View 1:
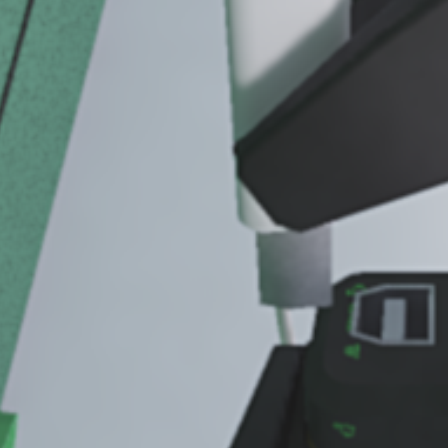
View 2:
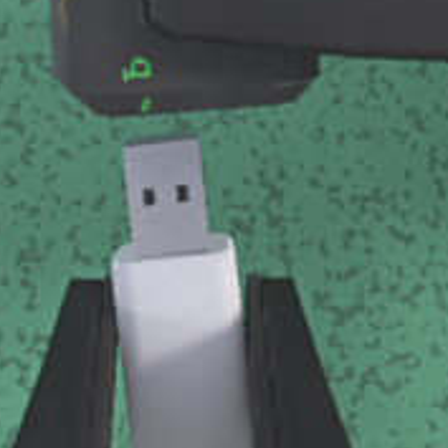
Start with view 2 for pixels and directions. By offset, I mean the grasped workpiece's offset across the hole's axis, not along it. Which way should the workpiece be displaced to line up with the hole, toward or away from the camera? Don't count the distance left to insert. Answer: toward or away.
toward
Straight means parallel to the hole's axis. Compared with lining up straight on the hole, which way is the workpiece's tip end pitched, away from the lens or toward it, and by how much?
Away from the lens, 2°
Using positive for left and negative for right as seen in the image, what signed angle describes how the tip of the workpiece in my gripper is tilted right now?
3°
